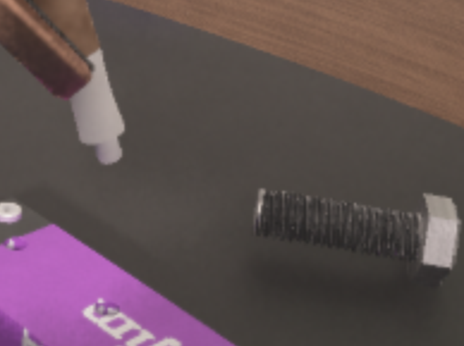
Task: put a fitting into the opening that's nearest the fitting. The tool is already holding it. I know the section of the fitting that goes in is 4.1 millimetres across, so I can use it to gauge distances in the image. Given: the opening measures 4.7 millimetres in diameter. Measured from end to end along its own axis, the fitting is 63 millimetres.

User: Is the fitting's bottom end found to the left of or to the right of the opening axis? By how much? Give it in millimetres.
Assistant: 1.7 mm left
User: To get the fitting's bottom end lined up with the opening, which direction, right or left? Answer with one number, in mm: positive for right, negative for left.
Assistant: +1.7
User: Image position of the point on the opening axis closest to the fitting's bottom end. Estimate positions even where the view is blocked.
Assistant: [120, 168]
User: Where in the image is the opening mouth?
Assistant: [107, 308]
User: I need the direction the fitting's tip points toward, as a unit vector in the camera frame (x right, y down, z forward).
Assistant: [0.28, 0.77, 0.58]
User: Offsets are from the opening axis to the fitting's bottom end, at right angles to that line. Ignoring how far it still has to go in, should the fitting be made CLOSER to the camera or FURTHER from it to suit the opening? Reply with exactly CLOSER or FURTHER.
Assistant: CLOSER
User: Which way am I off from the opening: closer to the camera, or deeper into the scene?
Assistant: Deeper into the scene.
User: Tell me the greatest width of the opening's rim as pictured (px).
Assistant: 26
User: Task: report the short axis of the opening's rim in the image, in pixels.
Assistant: 15
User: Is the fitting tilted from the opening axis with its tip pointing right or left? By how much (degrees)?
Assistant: 20 deg right
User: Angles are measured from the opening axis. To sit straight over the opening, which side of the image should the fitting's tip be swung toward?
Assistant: Left
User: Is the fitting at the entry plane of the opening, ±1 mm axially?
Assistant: No
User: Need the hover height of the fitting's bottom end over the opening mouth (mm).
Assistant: 28.8
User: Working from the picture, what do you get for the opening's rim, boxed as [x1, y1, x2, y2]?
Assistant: [94, 300, 119, 316]
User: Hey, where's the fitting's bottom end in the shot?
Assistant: [110, 158]
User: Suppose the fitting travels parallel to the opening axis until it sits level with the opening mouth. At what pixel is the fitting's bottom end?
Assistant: [98, 298]
